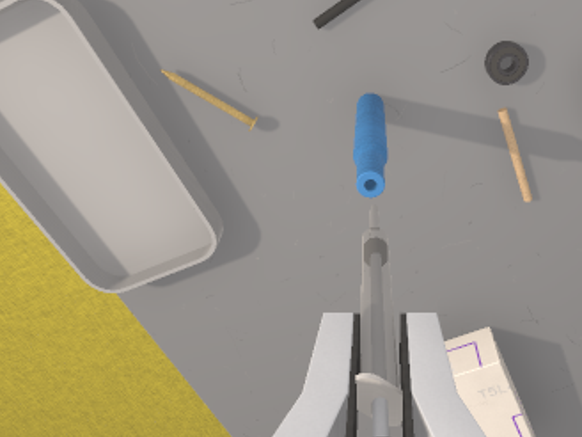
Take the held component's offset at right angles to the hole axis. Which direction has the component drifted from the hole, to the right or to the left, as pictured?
It has drifted to the right.
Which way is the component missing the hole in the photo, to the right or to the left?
It's missing it to the right.
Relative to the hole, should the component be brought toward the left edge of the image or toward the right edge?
It should be brought toward the left edge.
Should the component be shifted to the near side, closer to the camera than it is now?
Yes
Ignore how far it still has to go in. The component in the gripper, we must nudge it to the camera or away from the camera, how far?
To the camera, 9 mm.
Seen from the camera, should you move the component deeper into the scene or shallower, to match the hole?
Shallower
